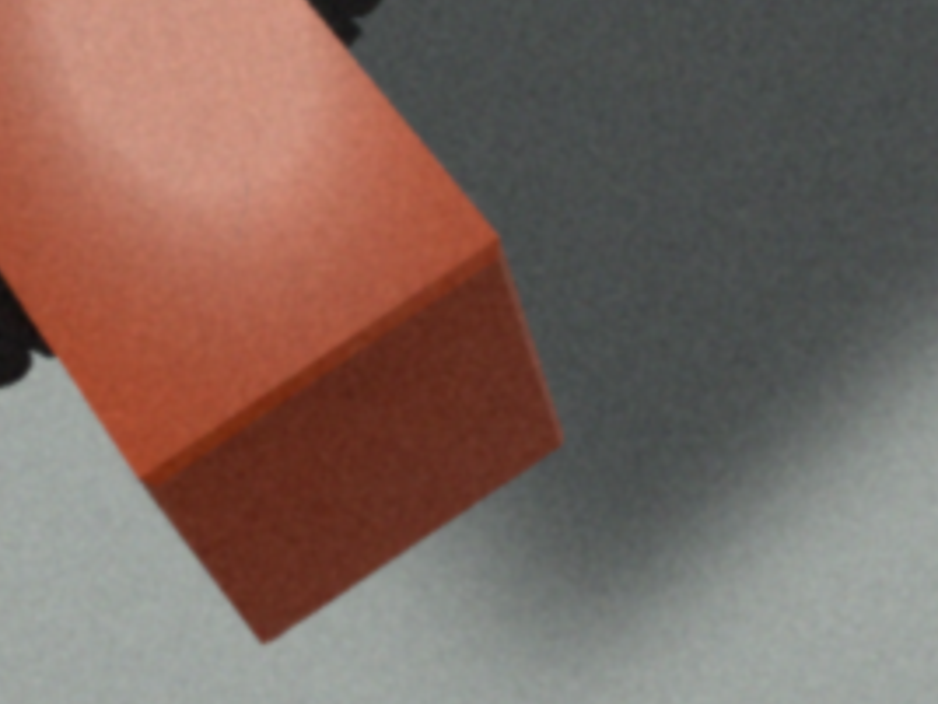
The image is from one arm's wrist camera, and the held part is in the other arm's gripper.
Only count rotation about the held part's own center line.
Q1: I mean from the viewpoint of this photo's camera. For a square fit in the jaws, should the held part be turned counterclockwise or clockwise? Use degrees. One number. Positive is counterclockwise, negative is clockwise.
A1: 17
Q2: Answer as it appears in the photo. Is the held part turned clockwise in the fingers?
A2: yes
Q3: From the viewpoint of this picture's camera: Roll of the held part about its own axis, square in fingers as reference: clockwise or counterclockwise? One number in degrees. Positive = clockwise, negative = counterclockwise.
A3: 17
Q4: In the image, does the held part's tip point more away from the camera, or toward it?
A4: toward
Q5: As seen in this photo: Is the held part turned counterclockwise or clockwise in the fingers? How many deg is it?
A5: 17° clockwise
